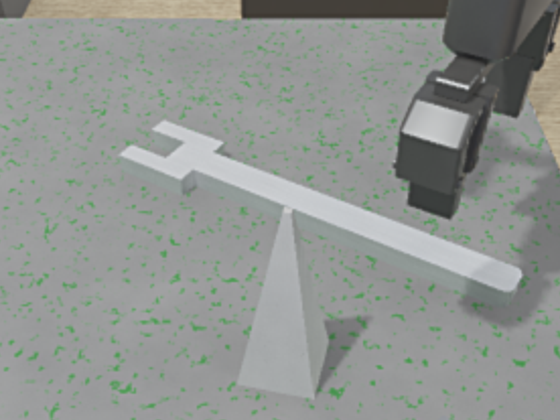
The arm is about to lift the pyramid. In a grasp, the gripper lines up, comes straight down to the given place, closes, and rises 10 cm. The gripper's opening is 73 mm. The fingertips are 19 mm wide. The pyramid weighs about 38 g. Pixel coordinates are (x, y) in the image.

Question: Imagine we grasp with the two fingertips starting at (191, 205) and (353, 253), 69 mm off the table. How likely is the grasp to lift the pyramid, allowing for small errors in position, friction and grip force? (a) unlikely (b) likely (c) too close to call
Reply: c
